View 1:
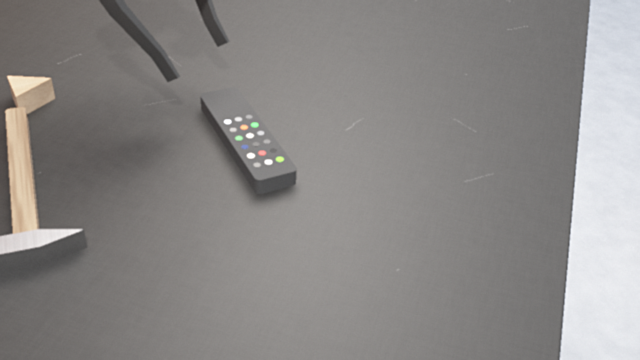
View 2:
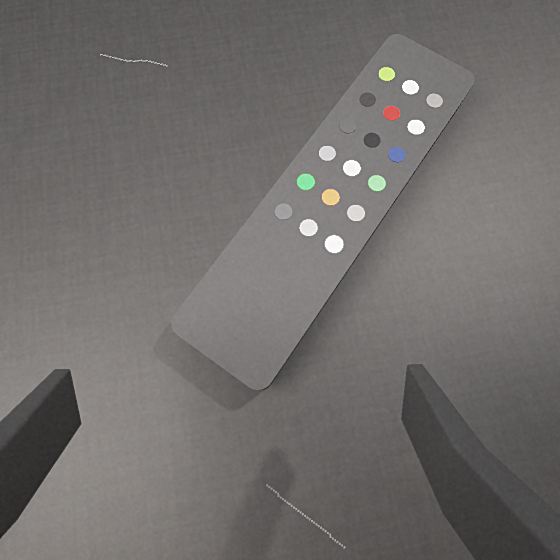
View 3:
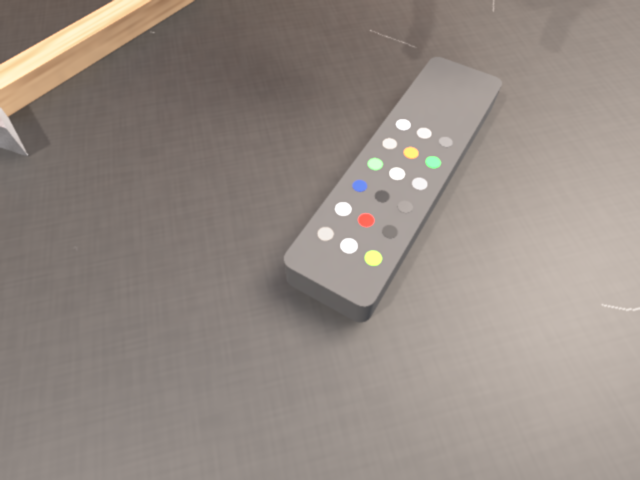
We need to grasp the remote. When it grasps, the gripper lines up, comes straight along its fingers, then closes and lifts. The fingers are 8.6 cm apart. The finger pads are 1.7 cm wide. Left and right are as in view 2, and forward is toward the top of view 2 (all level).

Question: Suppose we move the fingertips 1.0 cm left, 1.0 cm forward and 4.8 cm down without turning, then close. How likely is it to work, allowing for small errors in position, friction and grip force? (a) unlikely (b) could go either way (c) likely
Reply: a

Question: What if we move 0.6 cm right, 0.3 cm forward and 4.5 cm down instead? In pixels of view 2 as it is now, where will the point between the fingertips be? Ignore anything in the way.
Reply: (267, 385)

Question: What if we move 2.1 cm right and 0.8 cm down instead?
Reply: (318, 395)
